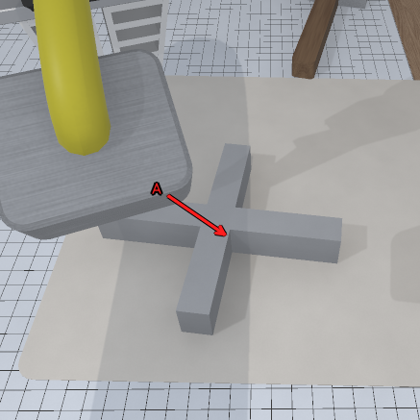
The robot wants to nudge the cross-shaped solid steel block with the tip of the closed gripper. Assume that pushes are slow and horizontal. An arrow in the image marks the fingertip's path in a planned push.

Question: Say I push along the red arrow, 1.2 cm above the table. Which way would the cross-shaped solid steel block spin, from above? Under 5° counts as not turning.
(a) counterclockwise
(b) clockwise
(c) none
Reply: c
